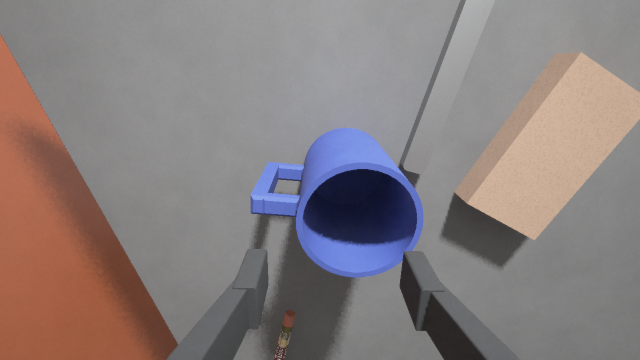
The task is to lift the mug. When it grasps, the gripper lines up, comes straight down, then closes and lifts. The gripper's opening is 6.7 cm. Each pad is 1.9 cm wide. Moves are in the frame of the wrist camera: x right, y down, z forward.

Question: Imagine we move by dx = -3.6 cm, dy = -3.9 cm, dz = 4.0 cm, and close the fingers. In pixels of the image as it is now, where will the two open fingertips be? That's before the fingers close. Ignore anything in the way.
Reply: (221, 187) and (328, 189)

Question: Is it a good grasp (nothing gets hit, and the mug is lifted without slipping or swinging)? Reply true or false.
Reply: true

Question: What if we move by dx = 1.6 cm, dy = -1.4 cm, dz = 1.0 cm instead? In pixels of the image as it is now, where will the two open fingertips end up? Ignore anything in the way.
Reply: (300, 236) and (425, 237)

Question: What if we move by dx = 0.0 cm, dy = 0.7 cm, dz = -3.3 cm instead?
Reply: (254, 308) and (422, 310)

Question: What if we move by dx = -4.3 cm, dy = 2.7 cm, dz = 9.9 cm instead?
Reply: (235, 267) and (317, 268)

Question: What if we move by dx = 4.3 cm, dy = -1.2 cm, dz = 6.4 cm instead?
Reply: (344, 225) and (438, 226)

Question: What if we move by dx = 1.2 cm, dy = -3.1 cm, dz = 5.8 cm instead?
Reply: (300, 199) and (397, 201)

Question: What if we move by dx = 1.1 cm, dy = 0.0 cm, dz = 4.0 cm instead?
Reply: (295, 250) and (401, 251)
